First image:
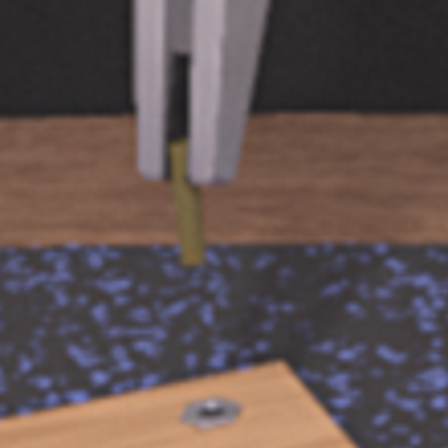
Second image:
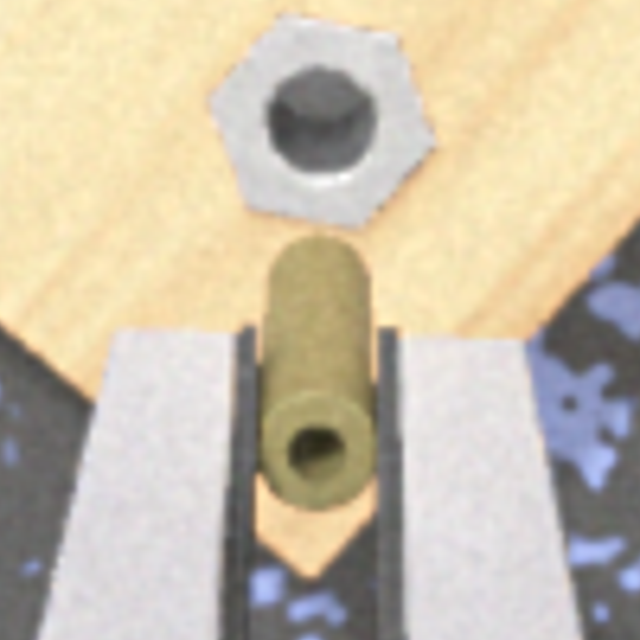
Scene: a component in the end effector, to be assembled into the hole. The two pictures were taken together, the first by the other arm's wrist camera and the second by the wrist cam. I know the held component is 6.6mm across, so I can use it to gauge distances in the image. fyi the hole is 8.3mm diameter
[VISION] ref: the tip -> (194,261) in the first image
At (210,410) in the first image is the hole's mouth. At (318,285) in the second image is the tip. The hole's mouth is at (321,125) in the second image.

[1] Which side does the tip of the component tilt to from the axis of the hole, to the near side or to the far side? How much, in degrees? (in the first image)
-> Near side, 0.4°
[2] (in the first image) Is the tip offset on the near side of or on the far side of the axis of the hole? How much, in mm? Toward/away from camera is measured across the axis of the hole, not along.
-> Far side, 0.1 mm
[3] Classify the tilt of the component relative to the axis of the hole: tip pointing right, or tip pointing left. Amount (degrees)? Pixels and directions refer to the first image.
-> 0.0°
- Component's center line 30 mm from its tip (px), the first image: (182,146)
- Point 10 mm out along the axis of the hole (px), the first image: (206,376)
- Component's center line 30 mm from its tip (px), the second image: (316,449)
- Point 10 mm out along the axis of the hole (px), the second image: (320,157)
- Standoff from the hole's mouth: 42.5 mm
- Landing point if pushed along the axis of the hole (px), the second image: (322,125)
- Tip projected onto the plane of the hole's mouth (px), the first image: (210,410)
